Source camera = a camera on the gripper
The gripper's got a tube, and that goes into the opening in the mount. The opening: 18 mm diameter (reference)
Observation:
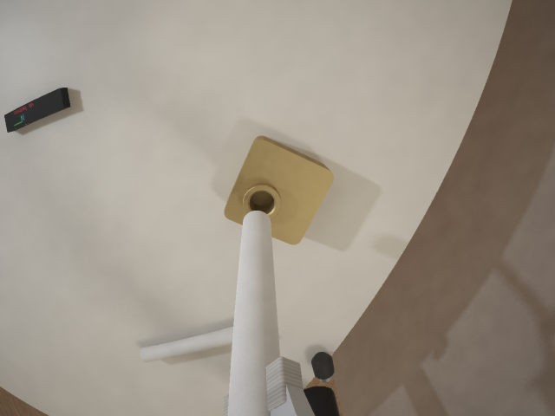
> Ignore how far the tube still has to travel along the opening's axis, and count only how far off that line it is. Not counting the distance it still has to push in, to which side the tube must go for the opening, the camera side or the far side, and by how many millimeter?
To the camera side, 4.0 mm.

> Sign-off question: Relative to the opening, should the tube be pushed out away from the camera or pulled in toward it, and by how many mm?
In toward the camera, 4.0 mm

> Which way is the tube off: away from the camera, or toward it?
away

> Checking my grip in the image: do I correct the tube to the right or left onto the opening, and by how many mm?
Right, 3.2 mm

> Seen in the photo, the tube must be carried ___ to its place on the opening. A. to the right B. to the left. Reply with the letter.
A

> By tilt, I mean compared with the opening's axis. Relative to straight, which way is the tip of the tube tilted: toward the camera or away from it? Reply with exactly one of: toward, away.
toward

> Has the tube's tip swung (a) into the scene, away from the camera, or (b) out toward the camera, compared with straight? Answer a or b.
b
